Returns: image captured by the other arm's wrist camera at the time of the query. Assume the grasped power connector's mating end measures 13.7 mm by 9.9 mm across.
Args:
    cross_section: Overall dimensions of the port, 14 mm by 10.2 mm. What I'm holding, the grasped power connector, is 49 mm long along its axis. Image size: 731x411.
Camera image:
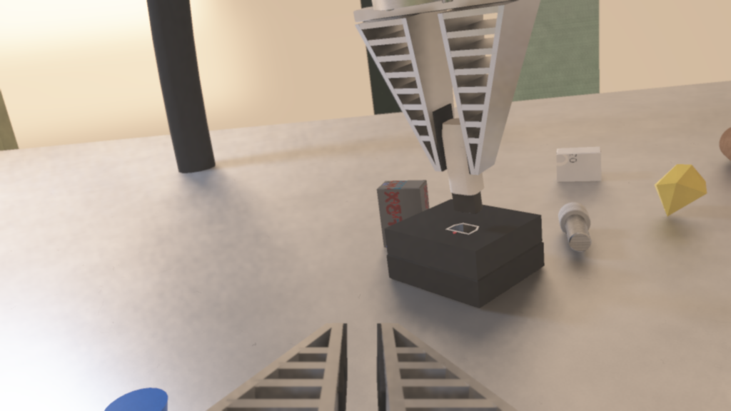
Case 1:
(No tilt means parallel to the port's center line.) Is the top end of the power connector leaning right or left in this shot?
Left.
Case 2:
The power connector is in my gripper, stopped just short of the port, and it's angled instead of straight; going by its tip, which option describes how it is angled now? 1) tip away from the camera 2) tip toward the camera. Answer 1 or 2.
1
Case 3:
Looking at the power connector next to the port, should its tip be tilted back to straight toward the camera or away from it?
Its tip should be tilted back toward the camera.
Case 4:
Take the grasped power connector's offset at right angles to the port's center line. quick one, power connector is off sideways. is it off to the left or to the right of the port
to the right
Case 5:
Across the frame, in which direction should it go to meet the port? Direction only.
left
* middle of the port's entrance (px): [464, 228]
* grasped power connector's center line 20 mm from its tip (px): [465, 174]
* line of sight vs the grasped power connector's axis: 67°
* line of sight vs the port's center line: 69°
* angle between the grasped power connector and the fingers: 0°
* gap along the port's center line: 11 mm
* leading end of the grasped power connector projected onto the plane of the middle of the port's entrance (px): [471, 227]
